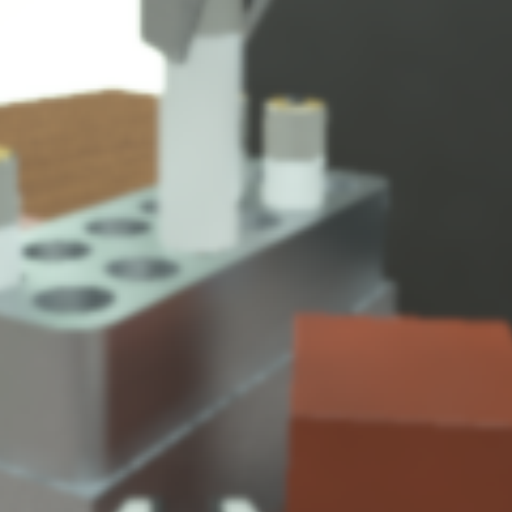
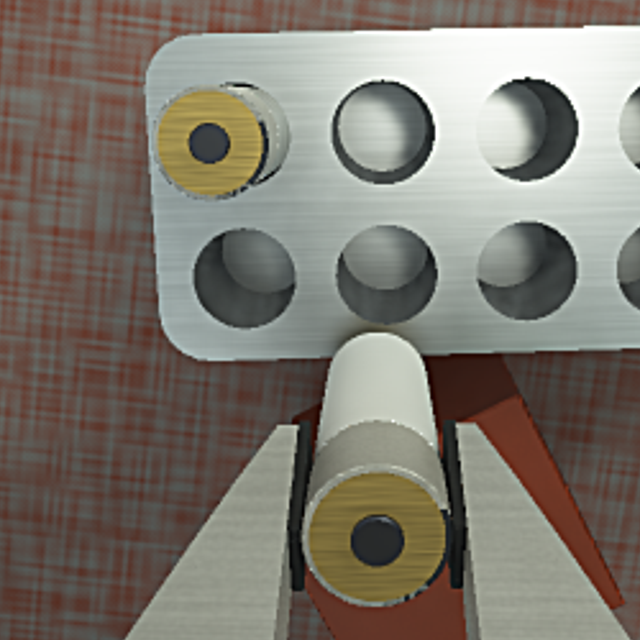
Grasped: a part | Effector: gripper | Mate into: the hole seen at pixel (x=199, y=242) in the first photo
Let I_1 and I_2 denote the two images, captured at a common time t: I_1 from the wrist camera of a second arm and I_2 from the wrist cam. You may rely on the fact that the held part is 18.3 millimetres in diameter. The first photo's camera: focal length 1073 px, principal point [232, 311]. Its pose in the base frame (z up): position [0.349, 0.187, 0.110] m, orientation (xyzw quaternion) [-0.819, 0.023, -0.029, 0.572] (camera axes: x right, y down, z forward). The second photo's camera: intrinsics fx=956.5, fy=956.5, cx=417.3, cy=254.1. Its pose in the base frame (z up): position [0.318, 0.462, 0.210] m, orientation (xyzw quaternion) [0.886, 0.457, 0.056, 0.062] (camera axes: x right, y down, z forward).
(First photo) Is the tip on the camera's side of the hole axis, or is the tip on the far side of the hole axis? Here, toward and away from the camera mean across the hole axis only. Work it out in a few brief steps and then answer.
The first photo: tip at [198, 242], hole at [199, 242]
The second photo: tip at [377, 379], hole at [527, 271]
Let g be the gap along the axis, d the offset away from the first photo's camera, and s the offset to the right in the first photo
s ≈ -0.4 mm
In the first photo it looks 0.0 mm out along the axis: 0.96 g + 0.28 d = 0.0
In the second photo it looks -34.3 mm across the axis (right is positive): 0.99 d - 0.15 s = -34.3
Solving: g = 10.1 mm, d = -34.7 mm
So: Camera's side

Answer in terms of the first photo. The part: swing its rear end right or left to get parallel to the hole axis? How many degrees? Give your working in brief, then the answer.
Tip at [198, 242]
50 mm back along its center line: [201, 26]
If it were straight, that would be at [200, 26]
The difference has a component of 0.5 px right
At about 4.51 px/mm, that's 0.5 / 4.51 = 0.1 mm
Its rear end leans asin(0.1 / 50) = 0° that way
So: 0 degrees
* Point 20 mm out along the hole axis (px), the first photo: [200, 170]
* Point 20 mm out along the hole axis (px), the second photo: [545, 291]
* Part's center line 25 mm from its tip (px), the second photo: [377, 424]
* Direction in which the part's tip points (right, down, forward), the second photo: [-0.04, -0.16, 0.99]
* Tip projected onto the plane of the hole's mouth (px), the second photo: [377, 364]
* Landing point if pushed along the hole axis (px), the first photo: [197, 283]
